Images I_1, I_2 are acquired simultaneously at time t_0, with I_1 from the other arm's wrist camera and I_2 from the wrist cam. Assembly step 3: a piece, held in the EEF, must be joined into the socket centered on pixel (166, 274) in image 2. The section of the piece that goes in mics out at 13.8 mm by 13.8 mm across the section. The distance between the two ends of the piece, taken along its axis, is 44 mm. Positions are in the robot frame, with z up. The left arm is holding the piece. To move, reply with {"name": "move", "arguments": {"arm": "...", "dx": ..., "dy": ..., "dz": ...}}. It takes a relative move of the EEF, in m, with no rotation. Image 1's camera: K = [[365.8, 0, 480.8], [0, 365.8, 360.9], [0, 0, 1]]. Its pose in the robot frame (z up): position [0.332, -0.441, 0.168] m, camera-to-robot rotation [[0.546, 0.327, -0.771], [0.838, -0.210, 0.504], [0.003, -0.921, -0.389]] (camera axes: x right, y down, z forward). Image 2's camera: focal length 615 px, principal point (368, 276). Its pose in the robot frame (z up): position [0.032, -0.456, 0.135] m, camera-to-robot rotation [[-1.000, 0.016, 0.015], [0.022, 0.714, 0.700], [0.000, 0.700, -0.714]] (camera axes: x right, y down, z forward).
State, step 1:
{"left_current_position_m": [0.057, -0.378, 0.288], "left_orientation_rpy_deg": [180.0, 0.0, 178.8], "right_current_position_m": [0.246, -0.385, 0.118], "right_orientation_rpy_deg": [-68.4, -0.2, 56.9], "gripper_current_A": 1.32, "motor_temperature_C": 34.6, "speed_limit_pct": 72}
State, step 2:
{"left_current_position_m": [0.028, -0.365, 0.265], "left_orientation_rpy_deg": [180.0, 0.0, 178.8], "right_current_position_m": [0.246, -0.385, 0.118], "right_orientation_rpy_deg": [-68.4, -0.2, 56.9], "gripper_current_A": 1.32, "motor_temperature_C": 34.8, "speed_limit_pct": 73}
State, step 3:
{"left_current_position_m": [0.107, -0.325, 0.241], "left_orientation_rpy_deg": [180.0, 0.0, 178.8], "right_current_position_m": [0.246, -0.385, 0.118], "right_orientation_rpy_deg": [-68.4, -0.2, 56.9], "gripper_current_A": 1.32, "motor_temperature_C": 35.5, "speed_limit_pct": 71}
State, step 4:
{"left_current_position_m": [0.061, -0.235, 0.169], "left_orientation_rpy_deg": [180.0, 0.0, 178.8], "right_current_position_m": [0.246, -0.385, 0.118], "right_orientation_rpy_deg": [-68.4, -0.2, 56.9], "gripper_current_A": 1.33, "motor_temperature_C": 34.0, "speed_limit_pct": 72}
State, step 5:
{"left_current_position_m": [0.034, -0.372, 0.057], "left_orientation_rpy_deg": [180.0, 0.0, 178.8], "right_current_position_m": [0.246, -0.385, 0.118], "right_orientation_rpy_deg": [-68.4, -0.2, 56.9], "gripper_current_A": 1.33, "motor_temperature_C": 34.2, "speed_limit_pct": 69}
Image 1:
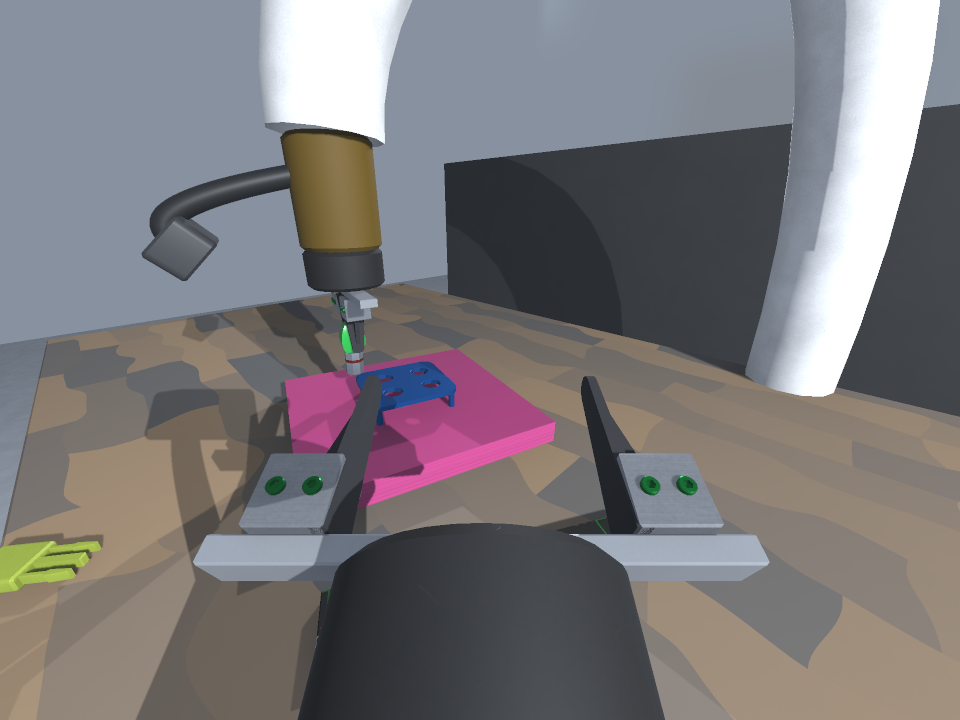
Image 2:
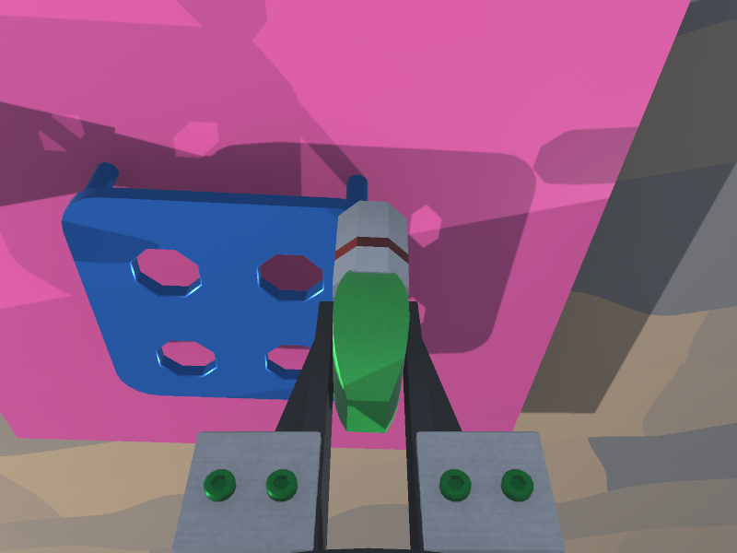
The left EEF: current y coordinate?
-0.372 m
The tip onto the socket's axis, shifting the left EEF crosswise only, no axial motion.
{"name": "move", "arguments": {"arm": "left", "dx": 0.047, "dy": 0.016, "dz": 0.000}}
